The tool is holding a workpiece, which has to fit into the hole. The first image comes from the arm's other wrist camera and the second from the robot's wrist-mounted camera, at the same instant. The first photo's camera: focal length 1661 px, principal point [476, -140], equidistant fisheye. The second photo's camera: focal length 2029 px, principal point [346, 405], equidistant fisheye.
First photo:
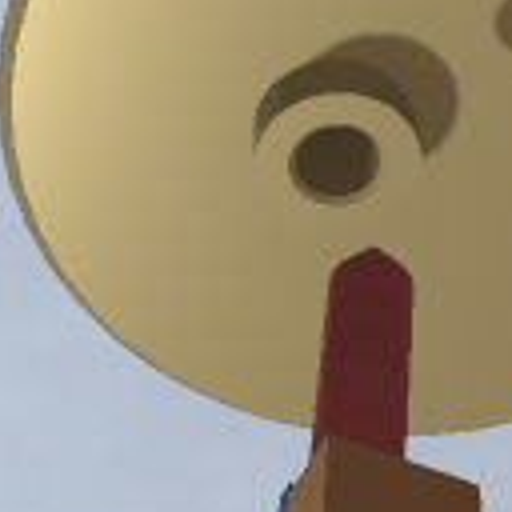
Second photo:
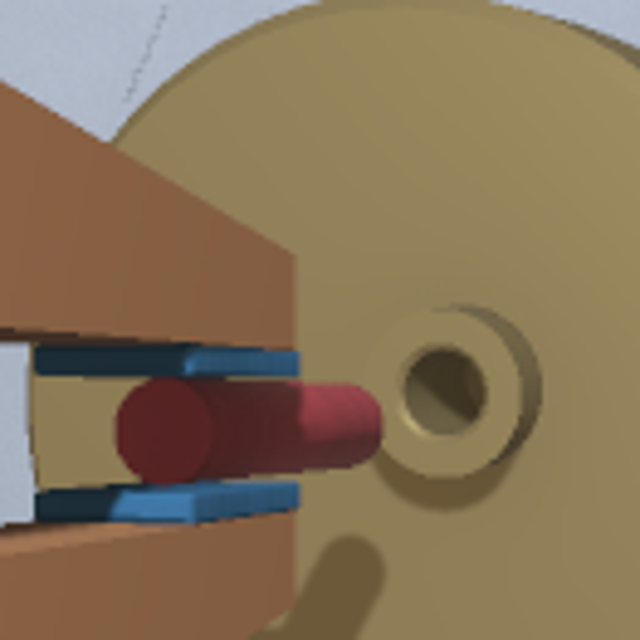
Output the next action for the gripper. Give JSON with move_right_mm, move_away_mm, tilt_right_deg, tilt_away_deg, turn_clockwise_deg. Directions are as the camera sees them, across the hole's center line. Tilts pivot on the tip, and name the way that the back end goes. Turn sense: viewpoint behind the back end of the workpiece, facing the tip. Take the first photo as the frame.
{"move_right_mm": -2.4, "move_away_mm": 0.3, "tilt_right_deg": 7, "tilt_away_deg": -2, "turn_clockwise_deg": 0}
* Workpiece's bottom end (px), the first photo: [373, 254]
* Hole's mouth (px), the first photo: [338, 165]
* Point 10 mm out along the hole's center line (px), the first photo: [343, 224]
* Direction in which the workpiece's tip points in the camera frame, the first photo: [0.00, -0.43, 0.90]
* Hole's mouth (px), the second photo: [441, 393]
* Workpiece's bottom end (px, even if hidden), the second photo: [359, 425]
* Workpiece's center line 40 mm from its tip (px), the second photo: [184, 430]
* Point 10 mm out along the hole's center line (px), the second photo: [402, 403]
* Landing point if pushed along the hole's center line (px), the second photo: [422, 408]
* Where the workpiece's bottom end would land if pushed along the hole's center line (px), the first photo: [362, 159]
